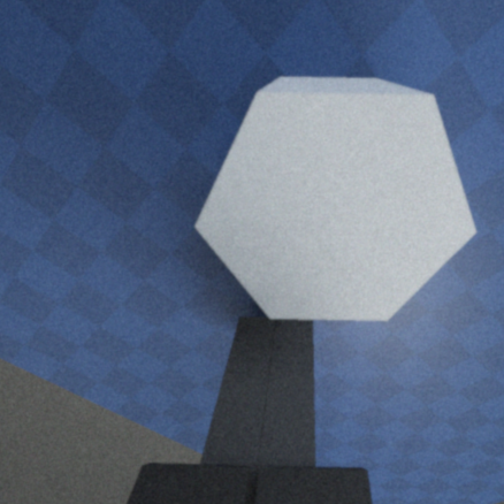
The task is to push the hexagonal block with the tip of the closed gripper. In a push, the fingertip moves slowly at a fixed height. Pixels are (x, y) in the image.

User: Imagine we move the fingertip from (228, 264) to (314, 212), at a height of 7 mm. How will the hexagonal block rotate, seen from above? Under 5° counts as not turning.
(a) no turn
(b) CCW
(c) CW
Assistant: b
